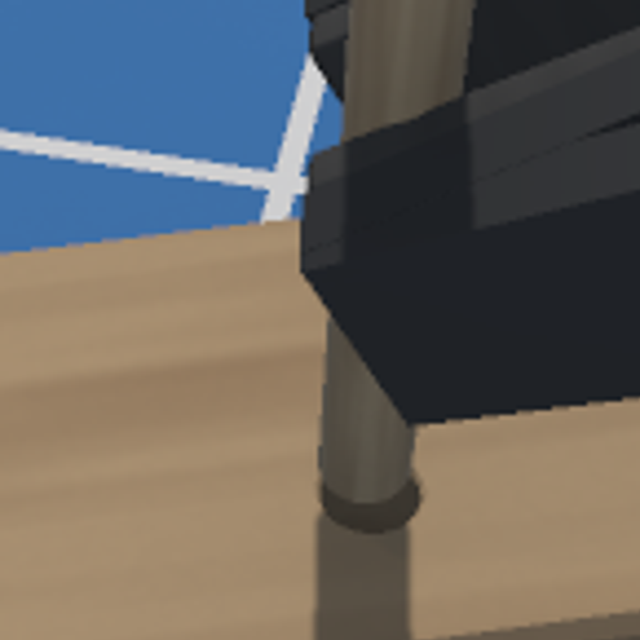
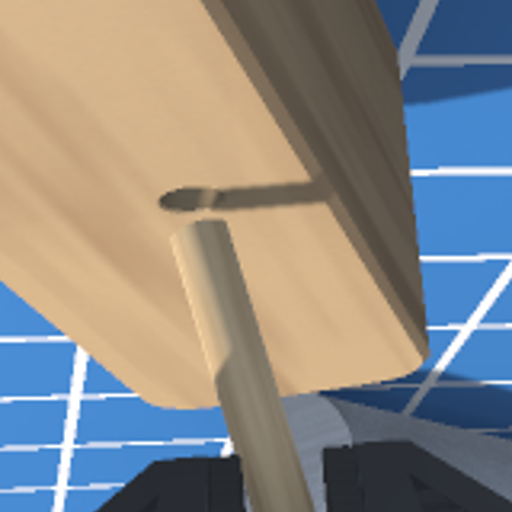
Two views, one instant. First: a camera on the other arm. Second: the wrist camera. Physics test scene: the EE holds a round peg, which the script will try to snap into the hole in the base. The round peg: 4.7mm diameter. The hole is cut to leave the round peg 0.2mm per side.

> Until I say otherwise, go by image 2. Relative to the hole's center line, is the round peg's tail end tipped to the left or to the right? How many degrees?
12 degrees right
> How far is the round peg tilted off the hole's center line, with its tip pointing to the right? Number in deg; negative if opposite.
-12
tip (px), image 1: (364, 462)
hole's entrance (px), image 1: (370, 492)
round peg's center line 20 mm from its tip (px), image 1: (388, 229)
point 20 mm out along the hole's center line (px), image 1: (401, 197)
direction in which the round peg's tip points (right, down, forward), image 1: [0.03, 0.43, 0.90]
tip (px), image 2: (198, 231)
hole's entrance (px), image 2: (192, 200)
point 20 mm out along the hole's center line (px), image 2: (210, 440)
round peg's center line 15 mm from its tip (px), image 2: (251, 404)
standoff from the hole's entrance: 0.3 cm
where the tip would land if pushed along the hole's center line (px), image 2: (196, 202)
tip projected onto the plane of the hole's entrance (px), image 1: (361, 495)
